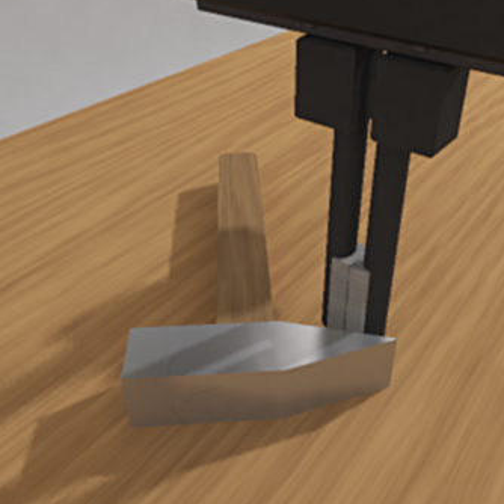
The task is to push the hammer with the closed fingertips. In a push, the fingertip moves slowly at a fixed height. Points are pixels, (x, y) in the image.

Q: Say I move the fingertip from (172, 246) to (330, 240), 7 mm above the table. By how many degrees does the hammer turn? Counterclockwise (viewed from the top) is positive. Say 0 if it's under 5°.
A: -39
